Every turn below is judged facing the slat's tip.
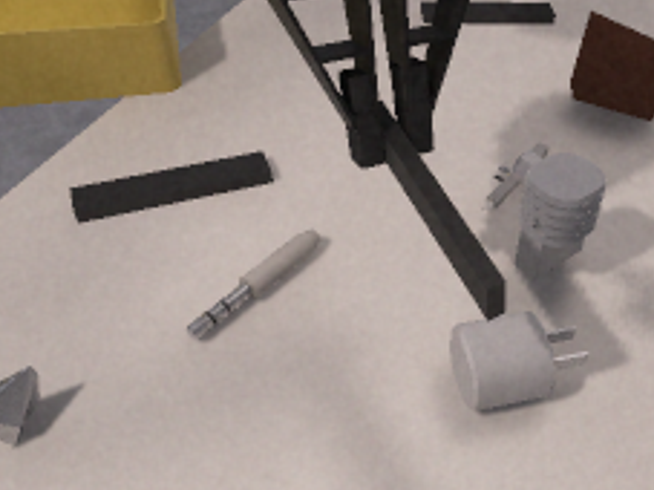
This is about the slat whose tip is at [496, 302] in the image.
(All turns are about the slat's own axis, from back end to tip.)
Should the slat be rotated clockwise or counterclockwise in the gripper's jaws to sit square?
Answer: clockwise
